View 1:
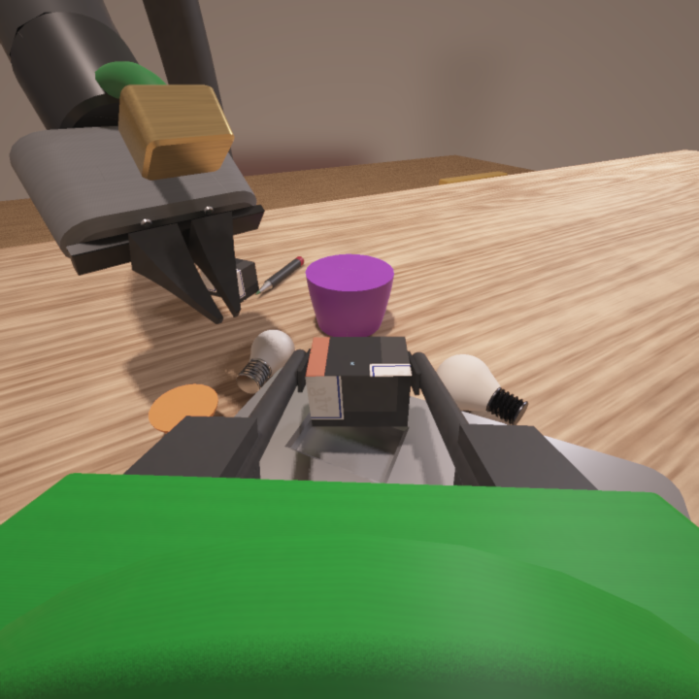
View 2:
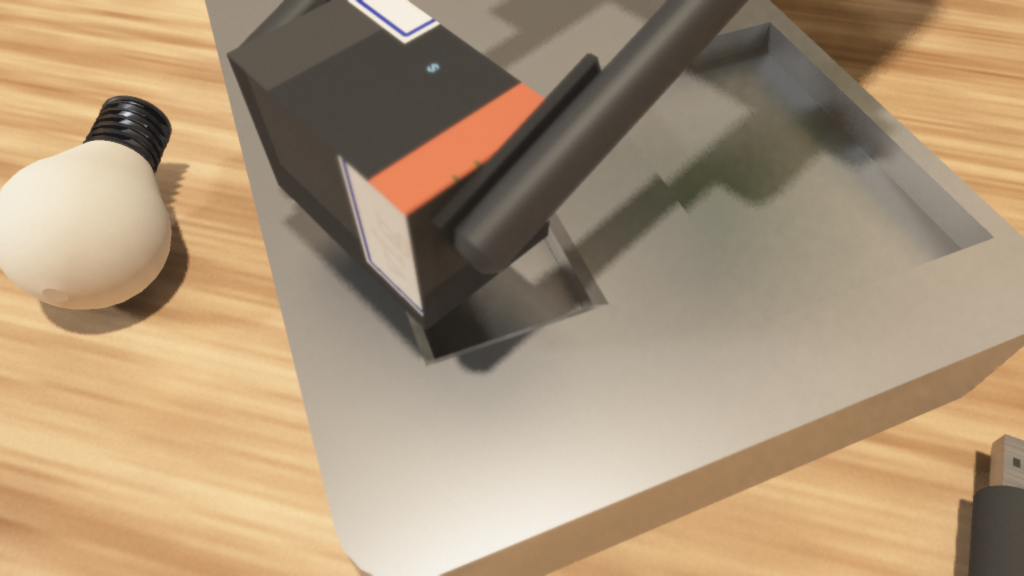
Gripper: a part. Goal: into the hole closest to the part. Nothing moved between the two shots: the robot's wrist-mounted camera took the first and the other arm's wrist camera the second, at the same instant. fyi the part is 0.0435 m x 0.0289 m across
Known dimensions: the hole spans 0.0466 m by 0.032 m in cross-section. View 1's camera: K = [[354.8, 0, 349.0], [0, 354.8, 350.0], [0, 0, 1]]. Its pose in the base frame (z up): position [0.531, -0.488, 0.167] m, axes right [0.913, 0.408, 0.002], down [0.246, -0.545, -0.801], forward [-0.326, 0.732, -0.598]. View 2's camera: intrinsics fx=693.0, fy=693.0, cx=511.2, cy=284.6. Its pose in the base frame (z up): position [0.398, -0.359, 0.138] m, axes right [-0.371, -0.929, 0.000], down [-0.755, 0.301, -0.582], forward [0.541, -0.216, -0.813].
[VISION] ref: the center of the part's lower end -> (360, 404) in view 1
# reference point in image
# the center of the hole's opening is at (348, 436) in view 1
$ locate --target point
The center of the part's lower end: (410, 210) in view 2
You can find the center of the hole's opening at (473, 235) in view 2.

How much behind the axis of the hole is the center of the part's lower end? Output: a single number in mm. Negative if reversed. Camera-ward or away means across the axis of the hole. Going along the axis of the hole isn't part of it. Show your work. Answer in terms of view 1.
View 1: leading end at (360, 404), hole at (348, 436)
View 2: leading end at (410, 210), hole at (473, 235)
Let g be the gap along the axis, d the offset away from view 1's camera, and s the offset to the right in view 1
s ≈ 5.2 mm
In view 1 it looks 15.2 mm out along the axis: 0.64 g + 0.77 d - 0.02 s = 15.2
In view 2 it looks 5.3 mm out along the axis: 0.64 g - 0.49 d + 0.59 s = 5.3
Solving: g = 11.4 mm, d = 10.4 mm
Answer: 10.4
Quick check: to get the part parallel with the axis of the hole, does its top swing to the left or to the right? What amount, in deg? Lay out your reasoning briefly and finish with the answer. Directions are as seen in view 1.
Leading end at (360, 404)
30 mm back along its center line: (358, 355)
If it were straight, that would be at (361, 356)
The difference has a component of 2.8 px to the left
At about 2.27 px/mm, that's 2.8 / 2.27 = 1.2 mm
Its top leans asin(1.2 / 30) = 2° that way, so its leading end points to the right
Answer: 2 degrees right
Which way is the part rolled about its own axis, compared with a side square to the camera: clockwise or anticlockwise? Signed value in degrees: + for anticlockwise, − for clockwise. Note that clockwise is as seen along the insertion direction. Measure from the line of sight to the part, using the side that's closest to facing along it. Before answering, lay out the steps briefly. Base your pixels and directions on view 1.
Across its leading end, its midline runs from (315, 404) to (404, 404)
Square to the camera, that would run from (315, 405) to (404, 403)
So it's rolled about 2° clockwise
Answer: -2
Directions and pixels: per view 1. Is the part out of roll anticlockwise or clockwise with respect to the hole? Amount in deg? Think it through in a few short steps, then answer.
Across its leading end, its midline runs from (315, 404) to (404, 404)
Matched to the hole, that would run from (320, 393) to (402, 417)
So it's rolled about 22° anticlockwise
Answer: 22 degrees anticlockwise
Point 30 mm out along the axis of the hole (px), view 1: (348, 391)
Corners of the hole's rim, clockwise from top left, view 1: (321, 401), (404, 428), (382, 480), (290, 444)
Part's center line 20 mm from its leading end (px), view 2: (397, 131)
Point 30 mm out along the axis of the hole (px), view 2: (465, 120)
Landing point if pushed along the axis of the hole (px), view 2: (417, 248)
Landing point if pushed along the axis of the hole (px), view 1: (359, 420)
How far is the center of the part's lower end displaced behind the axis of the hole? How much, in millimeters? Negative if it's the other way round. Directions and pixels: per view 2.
-1.8
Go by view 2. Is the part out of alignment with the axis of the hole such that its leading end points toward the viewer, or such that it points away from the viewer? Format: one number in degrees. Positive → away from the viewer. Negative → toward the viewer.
2
